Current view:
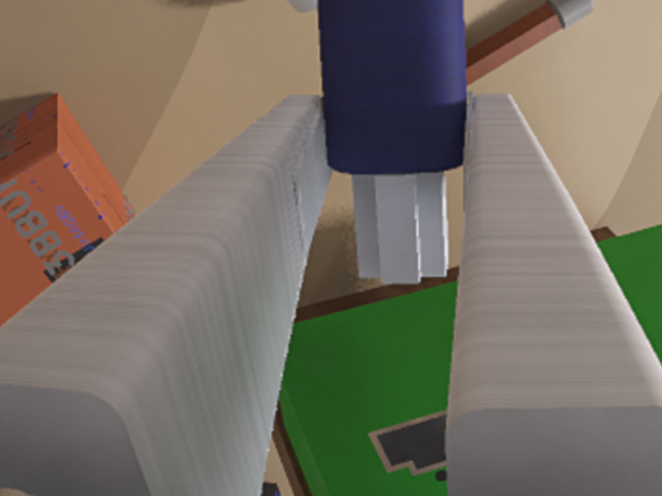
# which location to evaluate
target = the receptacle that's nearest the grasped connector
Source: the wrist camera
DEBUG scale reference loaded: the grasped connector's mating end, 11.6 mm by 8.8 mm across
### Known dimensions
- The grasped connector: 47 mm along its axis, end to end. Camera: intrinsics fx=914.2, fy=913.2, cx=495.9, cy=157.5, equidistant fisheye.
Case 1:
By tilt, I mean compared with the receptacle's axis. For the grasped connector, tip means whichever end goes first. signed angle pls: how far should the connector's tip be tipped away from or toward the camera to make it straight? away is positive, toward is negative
+14.1°

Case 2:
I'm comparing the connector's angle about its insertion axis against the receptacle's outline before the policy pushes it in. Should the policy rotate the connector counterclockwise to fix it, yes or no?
Yes.

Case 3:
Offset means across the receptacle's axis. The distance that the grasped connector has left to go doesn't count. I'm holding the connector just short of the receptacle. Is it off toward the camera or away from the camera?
It's off away from the camera.

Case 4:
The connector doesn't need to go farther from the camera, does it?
No, it doesn't.

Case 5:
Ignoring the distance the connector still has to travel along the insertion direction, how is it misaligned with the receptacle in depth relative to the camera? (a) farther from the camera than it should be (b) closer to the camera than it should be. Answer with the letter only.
a
